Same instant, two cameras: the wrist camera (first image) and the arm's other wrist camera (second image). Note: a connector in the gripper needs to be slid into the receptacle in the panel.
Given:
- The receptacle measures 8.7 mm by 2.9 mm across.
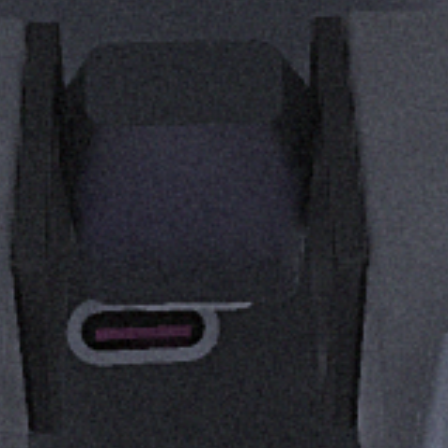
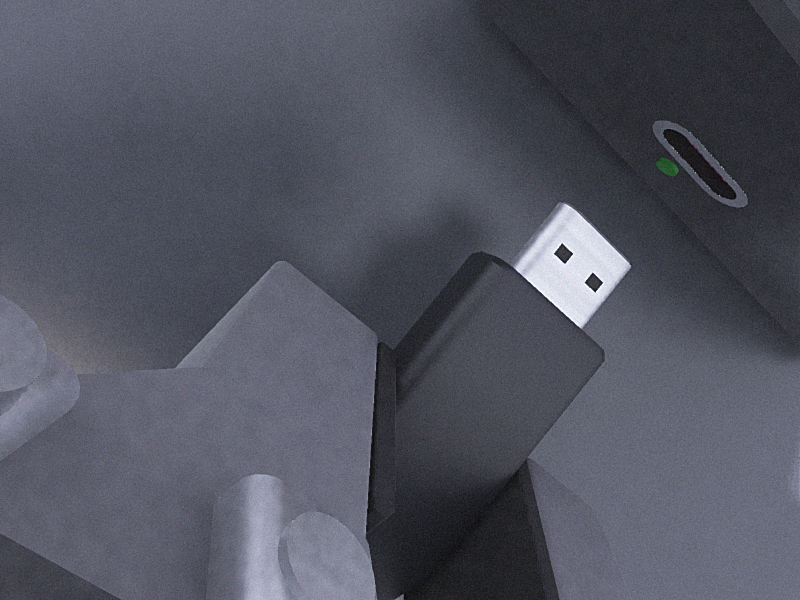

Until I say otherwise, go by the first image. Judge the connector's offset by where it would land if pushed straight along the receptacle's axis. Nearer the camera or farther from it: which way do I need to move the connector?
Farther from it.

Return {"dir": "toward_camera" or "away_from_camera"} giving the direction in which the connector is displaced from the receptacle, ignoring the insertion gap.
{"dir": "toward_camera"}

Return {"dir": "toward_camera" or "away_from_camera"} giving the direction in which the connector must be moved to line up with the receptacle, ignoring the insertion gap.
{"dir": "away_from_camera"}

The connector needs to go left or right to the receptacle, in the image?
Left

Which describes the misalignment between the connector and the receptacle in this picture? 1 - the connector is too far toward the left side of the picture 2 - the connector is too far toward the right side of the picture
2

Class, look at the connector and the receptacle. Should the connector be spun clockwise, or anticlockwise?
anticlockwise
